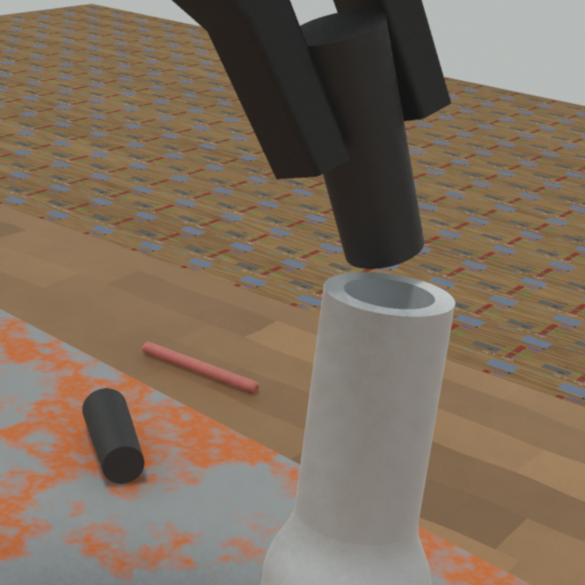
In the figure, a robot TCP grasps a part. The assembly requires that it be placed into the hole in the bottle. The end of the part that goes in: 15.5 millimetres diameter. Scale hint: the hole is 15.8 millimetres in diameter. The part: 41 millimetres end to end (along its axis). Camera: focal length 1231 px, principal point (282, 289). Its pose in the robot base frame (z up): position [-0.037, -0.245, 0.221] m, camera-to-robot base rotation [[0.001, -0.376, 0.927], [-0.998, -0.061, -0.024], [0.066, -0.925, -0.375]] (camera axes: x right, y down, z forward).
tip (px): (384, 248)
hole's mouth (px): (389, 293)
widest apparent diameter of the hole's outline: 92 px
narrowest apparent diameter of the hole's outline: 28 px
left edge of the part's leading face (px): (345, 254)
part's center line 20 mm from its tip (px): (362, 146)
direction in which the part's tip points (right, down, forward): [0.23, 0.86, 0.46]
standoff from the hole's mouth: 4.6 mm
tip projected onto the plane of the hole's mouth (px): (381, 273)

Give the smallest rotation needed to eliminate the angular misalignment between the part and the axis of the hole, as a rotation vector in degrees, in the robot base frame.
[20, 10, -1]

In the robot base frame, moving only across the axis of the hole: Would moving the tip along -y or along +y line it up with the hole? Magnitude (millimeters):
0.6 mm -y

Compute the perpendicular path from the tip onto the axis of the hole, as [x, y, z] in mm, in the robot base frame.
[-10.9, -0.6, 0.7]

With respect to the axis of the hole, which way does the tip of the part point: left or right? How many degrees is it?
18° right

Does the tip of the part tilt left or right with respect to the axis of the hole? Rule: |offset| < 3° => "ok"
right

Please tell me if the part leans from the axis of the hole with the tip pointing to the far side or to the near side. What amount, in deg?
12° to the far side

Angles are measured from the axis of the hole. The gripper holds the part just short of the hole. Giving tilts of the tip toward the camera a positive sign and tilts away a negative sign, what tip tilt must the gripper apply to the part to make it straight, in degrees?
+12°

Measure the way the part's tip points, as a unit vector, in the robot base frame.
[0.10, -0.29, -0.95]

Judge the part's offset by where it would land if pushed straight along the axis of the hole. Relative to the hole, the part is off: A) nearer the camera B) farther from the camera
B

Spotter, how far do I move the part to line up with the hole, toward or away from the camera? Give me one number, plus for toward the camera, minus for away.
+10.8 mm
